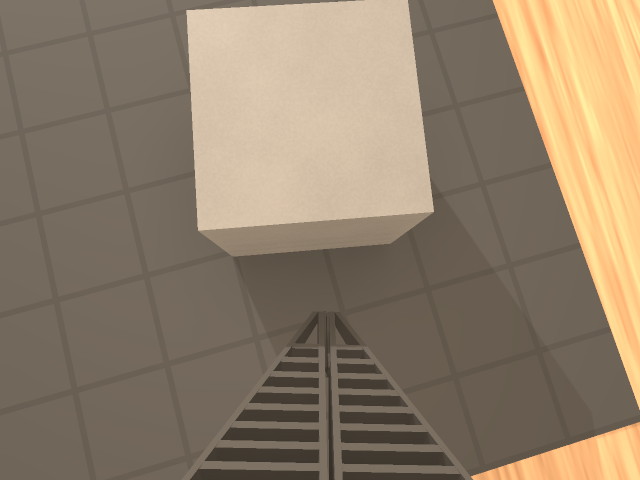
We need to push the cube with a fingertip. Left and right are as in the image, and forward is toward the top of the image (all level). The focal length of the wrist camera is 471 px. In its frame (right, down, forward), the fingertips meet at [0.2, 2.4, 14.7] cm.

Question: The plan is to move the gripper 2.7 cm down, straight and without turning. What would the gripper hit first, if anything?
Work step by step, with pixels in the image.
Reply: Path of the gripper's tip: [326, 317] to [322, 315]
Height above the table: 3.6 cm to 0.9 cm
Nothing is in the way.
Answer: Nothing

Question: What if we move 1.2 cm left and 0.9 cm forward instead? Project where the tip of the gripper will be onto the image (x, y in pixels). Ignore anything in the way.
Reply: [288, 287]

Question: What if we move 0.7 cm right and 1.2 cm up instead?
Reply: [353, 318]

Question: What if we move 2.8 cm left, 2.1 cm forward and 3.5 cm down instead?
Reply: [250, 261]

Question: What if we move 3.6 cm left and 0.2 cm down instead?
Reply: [211, 317]

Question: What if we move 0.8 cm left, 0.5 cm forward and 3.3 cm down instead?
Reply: [299, 301]
